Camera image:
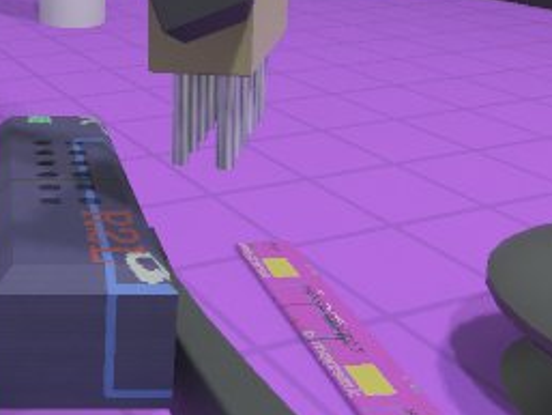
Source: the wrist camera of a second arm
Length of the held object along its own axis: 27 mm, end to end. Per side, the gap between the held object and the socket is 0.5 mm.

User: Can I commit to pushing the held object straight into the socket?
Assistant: Not yet. Tilt the held object's tail end 2° right, pivoting on its leading end. Roll it 25° counterclockwise, as seen from its tail end. Shift the held object 21.2 mm left and 6.9 mm away from the camera. Then slide it straight in.
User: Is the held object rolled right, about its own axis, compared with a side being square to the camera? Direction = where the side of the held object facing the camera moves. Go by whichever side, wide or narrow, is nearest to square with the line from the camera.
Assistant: No
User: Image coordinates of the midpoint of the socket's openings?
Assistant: (63, 167)
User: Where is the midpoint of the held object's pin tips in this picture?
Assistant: (222, 135)
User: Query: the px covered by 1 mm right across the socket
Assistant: 6.9
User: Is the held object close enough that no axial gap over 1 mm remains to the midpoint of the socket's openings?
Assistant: No
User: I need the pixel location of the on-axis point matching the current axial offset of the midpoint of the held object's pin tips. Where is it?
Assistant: (64, 114)
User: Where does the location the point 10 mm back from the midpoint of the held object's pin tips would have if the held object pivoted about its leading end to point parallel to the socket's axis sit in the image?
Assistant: (228, 59)
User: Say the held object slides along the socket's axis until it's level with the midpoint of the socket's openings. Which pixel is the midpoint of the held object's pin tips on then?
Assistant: (218, 193)
